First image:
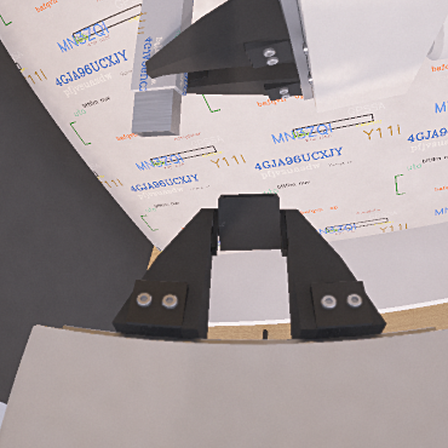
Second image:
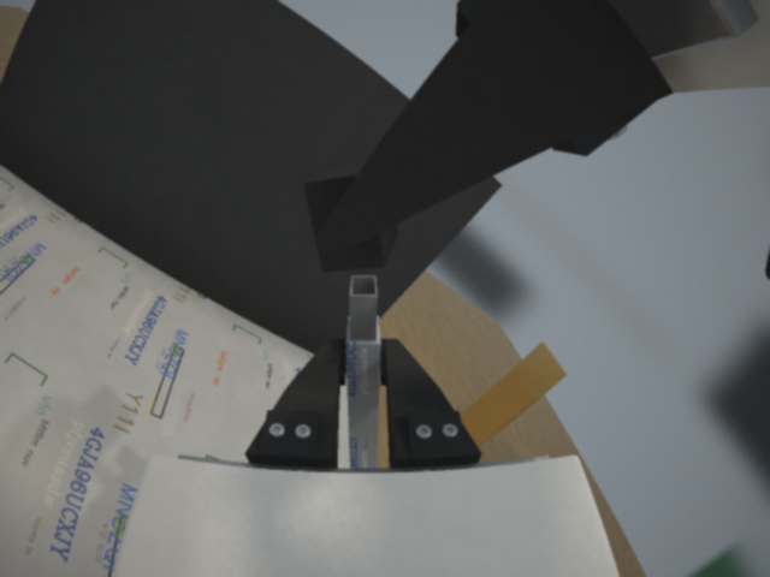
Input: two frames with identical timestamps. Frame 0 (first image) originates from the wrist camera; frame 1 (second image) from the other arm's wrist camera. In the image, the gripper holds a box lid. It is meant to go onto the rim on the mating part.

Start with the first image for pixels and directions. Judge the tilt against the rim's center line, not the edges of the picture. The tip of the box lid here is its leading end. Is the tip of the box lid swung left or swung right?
It's swung left.
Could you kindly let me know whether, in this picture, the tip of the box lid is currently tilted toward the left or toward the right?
The tip is tilted toward the left.
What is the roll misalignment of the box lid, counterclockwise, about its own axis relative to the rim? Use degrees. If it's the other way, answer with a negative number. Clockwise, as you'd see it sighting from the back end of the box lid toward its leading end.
-12
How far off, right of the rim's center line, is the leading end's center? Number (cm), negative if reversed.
4.19
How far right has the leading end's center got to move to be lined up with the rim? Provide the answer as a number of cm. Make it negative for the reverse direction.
-4.19
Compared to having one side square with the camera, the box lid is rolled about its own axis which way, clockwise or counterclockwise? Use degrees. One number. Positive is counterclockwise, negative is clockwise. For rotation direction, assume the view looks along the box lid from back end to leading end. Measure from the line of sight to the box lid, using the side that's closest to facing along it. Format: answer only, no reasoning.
0
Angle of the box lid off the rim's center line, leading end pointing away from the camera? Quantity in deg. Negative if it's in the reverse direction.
-10
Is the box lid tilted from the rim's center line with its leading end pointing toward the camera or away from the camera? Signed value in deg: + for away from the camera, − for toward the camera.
-10
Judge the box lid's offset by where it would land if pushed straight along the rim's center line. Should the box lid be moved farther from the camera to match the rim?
Yes
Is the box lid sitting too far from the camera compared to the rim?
No
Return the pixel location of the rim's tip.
(155, 133)
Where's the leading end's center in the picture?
(248, 195)
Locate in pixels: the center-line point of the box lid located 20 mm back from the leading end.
(250, 242)
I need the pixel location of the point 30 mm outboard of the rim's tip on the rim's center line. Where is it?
(152, 199)
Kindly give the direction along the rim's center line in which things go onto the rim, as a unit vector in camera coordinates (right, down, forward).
[0.00, -0.99, 0.17]
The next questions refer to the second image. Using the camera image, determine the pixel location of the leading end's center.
(364, 252)
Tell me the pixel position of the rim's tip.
(363, 285)
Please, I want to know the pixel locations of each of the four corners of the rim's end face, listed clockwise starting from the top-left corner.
(351, 275), (376, 276), (377, 296), (349, 295)
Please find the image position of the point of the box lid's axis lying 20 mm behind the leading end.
(350, 177)
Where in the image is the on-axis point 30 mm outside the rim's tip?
(364, 210)
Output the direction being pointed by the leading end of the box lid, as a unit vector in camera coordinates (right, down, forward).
[0.15, 0.90, 0.40]
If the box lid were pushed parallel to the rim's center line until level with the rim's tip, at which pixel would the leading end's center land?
(363, 345)
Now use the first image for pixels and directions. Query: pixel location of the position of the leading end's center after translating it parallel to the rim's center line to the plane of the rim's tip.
(249, 129)
